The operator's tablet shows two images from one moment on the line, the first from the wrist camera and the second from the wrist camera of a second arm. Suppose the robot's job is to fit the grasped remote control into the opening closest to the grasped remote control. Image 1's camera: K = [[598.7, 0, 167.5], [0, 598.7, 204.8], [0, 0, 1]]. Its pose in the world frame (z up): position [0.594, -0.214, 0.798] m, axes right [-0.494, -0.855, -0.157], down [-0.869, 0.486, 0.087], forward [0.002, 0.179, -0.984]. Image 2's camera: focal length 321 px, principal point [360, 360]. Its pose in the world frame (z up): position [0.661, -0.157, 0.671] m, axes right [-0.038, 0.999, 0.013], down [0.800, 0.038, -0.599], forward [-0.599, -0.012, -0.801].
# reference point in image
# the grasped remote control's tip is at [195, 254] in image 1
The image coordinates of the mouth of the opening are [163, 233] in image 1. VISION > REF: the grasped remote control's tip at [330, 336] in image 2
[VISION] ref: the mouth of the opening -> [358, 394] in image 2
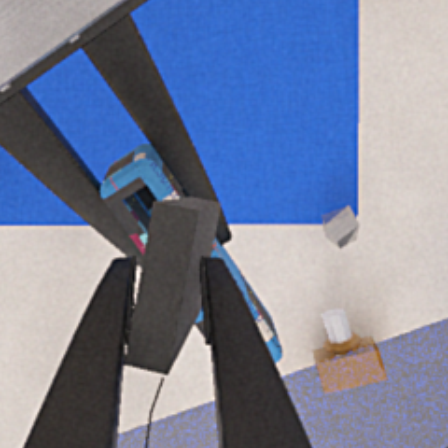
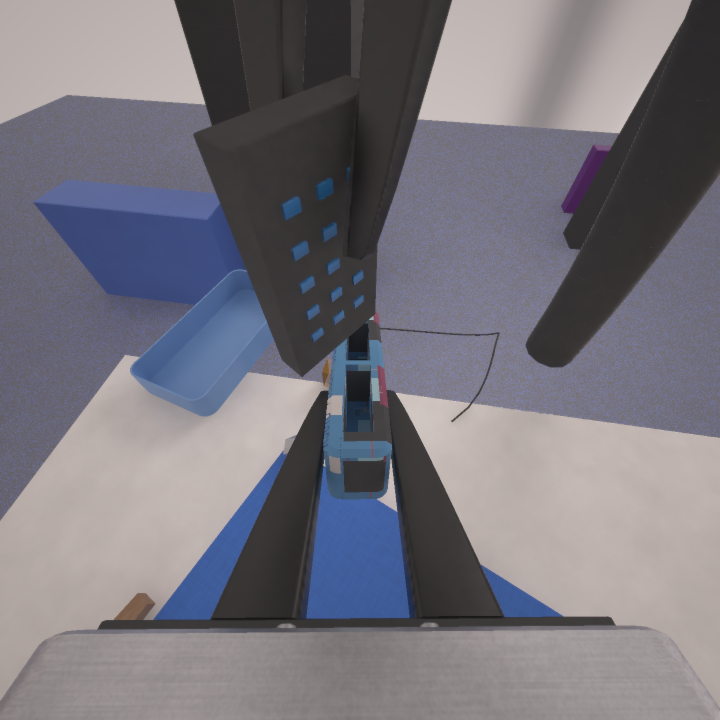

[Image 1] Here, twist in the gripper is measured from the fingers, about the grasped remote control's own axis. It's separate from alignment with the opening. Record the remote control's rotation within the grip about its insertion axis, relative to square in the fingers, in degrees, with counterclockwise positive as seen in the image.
-11°

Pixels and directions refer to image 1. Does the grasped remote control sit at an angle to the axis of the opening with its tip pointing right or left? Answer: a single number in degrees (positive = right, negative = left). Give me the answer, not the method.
8

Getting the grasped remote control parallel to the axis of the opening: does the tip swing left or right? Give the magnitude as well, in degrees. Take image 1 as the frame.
Left, 8°

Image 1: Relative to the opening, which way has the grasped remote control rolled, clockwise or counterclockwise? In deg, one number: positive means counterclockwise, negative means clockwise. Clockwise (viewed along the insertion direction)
-43

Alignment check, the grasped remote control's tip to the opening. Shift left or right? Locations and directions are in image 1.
Left

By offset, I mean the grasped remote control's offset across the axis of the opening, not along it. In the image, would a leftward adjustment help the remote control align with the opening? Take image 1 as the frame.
Yes

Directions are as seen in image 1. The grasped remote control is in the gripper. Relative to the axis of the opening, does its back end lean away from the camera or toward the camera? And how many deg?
Toward, 17°

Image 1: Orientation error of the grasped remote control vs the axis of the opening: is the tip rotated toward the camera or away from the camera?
Away
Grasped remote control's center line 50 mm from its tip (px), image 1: [177, 272]
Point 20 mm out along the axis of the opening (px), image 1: [162, 250]
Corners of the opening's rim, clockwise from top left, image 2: [345, 364], [370, 364], [374, 432], [342, 432]
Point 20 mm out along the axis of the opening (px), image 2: [358, 360]
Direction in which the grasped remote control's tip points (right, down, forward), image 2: [0.02, 0.56, 0.83]
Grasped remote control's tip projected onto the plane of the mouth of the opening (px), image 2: [333, 386]
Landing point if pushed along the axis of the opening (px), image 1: [192, 229]

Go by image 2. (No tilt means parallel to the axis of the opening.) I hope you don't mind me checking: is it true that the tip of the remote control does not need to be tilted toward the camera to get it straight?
No

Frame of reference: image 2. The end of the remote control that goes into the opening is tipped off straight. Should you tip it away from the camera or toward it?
toward
